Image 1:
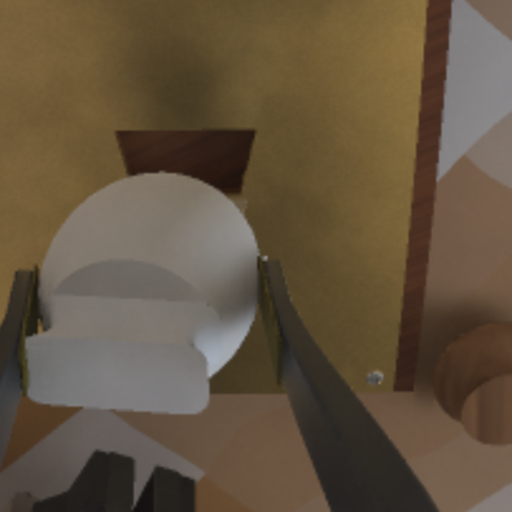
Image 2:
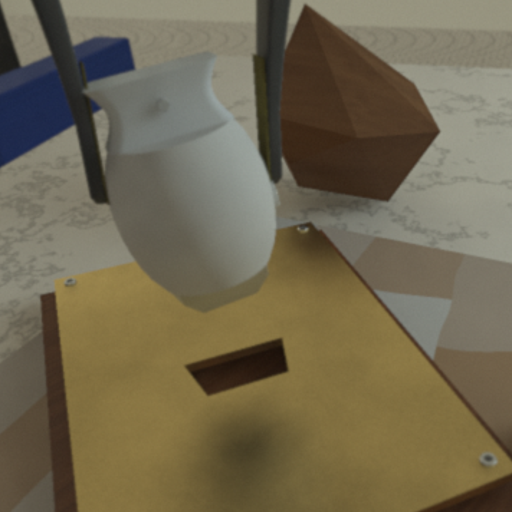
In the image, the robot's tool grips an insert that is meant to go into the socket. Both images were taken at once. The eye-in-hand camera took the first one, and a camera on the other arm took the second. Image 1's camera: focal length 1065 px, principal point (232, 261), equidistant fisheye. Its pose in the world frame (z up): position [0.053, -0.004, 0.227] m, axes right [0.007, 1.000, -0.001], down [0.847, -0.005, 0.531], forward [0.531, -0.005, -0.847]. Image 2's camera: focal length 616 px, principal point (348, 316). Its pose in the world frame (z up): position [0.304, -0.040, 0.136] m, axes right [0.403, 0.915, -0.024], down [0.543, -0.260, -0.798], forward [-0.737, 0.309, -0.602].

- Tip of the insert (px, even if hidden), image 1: (177, 220)
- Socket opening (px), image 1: (186, 162)
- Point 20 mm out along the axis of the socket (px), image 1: (182, 205)
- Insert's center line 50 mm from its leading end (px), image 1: (125, 343)
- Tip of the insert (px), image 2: (226, 295)
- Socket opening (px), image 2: (241, 366)
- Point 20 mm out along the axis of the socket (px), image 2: (232, 314)
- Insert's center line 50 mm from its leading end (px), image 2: (164, 116)
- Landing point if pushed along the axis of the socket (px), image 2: (239, 366)
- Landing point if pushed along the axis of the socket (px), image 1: (183, 161)
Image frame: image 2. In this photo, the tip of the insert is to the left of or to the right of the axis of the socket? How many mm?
Left, 0.7 mm
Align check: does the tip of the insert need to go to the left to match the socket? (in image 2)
No
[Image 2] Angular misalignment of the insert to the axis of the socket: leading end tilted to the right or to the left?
Right
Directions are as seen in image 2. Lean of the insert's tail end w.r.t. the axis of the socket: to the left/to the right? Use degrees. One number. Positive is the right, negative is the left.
-8
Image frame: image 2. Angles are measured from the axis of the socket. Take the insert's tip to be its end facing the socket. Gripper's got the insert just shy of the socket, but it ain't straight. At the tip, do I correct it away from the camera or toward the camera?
Away
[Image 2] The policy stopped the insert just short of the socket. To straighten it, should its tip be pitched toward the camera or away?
Its tip should be pitched away from the camera.
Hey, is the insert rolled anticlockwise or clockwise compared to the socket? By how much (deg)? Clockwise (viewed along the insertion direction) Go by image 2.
0 degrees
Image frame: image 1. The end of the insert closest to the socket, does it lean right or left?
It leans right.
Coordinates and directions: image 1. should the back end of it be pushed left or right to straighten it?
right
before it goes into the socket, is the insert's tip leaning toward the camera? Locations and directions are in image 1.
no
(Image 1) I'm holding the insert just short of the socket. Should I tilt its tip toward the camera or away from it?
Toward the camera.
